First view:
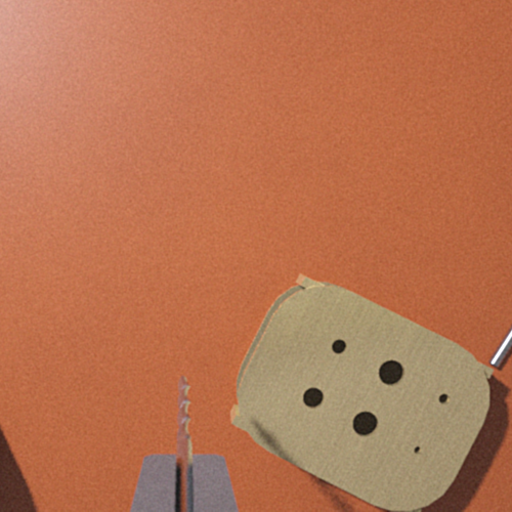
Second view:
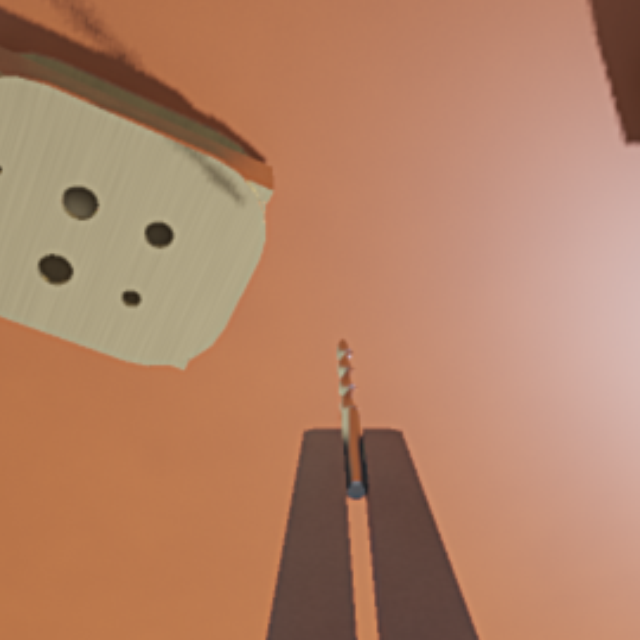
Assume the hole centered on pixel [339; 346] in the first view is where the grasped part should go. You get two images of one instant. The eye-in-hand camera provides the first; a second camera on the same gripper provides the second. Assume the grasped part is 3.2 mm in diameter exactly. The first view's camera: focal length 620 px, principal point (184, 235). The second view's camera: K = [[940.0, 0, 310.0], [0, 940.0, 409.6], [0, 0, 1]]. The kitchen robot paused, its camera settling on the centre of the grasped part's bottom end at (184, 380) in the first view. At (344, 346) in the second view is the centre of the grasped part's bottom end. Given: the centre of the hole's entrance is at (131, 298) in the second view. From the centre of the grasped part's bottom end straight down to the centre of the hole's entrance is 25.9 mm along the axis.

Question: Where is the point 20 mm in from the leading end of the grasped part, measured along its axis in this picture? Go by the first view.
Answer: (184, 420)

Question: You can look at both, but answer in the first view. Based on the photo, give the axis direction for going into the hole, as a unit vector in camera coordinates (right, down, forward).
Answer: [0.05, -0.02, 1.00]

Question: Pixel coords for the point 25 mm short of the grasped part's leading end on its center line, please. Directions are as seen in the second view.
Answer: (349, 403)

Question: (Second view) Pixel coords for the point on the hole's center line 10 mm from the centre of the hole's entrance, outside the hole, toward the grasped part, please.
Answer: (126, 323)

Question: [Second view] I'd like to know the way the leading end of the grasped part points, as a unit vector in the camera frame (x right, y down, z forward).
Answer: [0.00, -0.45, 0.89]

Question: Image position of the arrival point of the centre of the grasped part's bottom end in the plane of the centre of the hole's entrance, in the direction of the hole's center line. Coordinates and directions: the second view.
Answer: (335, 278)

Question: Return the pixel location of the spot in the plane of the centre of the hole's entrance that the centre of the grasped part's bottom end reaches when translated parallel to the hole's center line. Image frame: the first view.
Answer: (188, 358)

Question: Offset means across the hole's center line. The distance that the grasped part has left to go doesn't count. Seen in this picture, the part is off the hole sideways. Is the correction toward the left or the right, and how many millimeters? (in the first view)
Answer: Toward the right, 43.9 mm

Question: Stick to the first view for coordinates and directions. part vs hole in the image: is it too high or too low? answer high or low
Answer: low

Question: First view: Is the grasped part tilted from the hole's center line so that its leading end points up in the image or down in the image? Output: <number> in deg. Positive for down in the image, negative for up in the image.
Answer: -11.4

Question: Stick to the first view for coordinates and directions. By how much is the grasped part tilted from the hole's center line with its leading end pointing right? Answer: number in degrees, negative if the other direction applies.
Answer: -2.6

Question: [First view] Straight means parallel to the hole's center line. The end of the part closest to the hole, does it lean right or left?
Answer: It leans left.

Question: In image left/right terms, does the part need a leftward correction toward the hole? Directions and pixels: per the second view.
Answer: Yes
